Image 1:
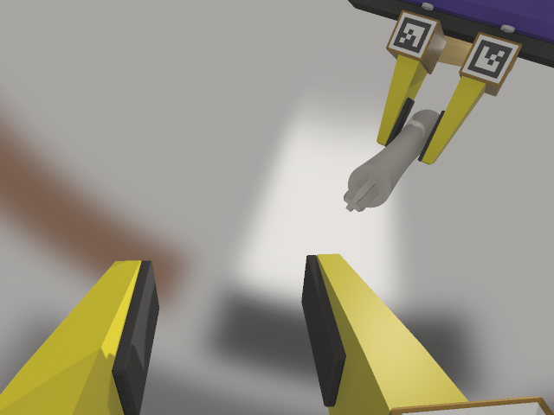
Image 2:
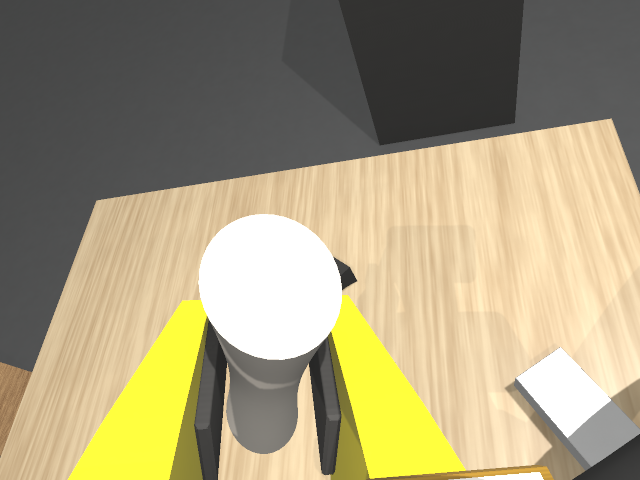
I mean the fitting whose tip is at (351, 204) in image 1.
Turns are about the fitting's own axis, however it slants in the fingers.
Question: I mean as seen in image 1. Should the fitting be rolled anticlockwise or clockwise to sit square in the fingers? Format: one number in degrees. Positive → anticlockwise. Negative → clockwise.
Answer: 14

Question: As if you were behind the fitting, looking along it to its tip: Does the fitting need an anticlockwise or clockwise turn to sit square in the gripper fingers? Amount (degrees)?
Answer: 14 degrees clockwise

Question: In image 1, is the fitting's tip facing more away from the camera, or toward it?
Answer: Toward
